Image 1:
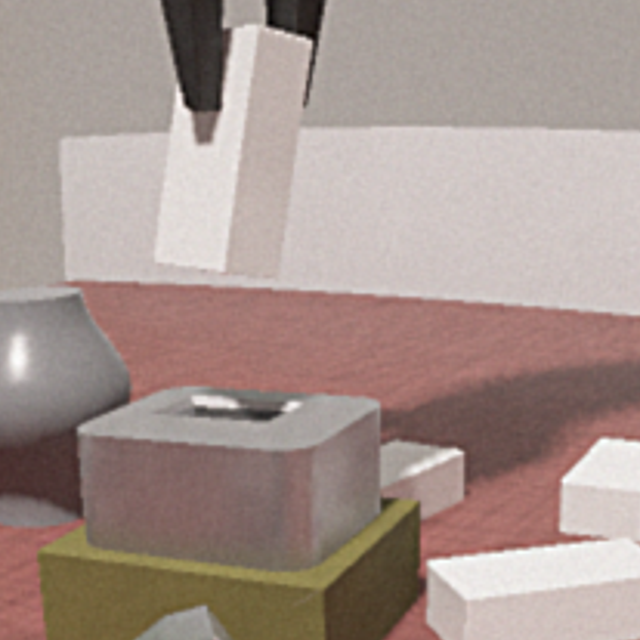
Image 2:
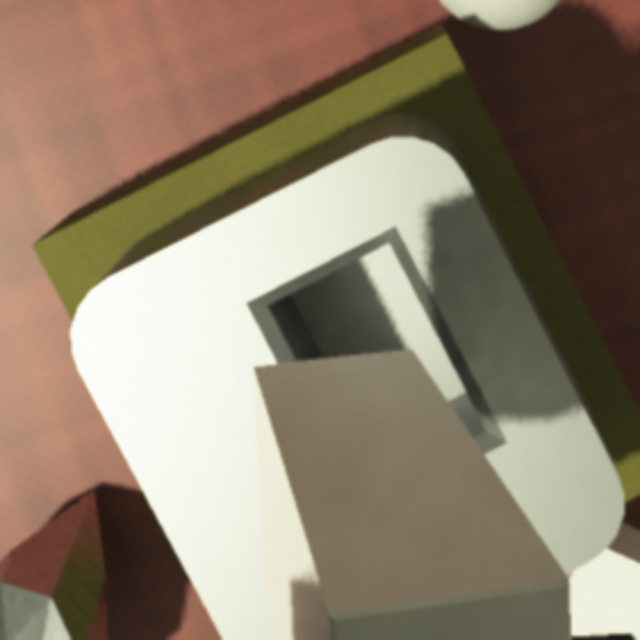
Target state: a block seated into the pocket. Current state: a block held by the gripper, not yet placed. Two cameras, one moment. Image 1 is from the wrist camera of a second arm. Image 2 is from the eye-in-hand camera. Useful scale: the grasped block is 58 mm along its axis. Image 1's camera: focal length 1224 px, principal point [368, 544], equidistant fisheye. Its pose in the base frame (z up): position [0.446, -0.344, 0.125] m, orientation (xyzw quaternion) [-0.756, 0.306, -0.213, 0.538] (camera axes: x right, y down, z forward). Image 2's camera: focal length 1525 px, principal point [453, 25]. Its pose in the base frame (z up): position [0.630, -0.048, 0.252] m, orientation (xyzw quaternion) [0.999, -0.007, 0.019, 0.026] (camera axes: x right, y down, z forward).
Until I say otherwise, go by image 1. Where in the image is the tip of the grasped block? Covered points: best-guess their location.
[214, 270]

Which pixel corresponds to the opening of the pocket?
[227, 408]

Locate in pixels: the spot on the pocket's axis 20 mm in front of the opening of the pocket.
[224, 329]

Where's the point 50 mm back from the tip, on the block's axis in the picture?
[243, 68]

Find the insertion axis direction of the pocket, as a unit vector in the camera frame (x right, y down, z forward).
[0.01, 0.94, 0.33]

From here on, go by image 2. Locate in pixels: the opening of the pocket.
[377, 373]

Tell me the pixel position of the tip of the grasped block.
[339, 481]

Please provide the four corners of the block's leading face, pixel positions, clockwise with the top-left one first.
[252, 365], [411, 348], [423, 594], [266, 616]

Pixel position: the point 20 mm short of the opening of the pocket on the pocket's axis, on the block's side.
[375, 421]

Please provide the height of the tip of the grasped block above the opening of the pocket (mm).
35.2 mm

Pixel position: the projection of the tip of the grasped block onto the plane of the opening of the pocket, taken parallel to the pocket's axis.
[348, 386]

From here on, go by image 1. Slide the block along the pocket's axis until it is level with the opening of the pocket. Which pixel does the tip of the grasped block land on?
[219, 411]

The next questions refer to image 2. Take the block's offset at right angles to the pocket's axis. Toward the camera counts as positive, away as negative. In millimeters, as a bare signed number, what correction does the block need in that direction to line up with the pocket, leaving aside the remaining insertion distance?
2.0

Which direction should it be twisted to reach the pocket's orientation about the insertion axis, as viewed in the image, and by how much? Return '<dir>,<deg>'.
counterclockwise,24

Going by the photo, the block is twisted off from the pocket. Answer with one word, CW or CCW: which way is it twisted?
CW

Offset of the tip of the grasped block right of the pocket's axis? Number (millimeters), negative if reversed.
-3.5

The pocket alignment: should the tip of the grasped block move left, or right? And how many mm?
Right, 3.5 mm

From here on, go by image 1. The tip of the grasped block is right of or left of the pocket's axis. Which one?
Left

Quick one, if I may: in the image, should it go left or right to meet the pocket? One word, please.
right

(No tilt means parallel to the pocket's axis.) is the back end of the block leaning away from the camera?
yes

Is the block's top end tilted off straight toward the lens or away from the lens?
Away from the lens, 5 degrees.

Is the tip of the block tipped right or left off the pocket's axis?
Left
